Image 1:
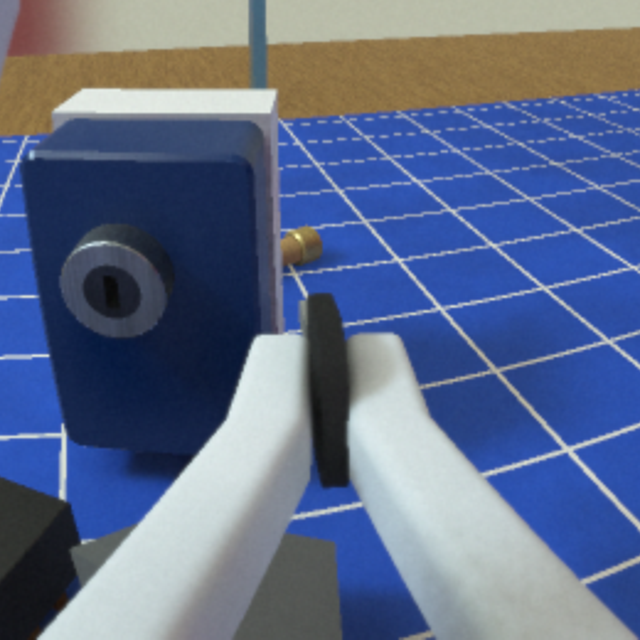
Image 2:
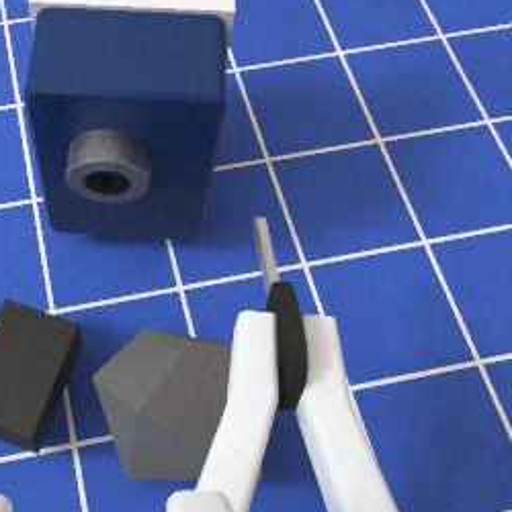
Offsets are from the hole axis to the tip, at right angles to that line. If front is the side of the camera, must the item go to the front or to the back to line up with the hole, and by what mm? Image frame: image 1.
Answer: To the back, 15 mm.
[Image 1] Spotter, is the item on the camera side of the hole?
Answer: Yes
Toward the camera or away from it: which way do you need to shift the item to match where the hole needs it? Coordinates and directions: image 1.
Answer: Away
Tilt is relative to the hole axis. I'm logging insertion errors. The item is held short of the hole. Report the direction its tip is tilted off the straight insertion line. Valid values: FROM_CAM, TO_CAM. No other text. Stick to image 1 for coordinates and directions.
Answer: FROM_CAM
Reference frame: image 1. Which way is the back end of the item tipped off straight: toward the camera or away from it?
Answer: The back end is tipped toward the camera.
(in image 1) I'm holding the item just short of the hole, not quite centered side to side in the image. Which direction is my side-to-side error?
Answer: Rightward.
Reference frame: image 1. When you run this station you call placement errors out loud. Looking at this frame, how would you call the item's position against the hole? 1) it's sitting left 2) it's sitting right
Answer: 2
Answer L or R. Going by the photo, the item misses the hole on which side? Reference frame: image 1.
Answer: R
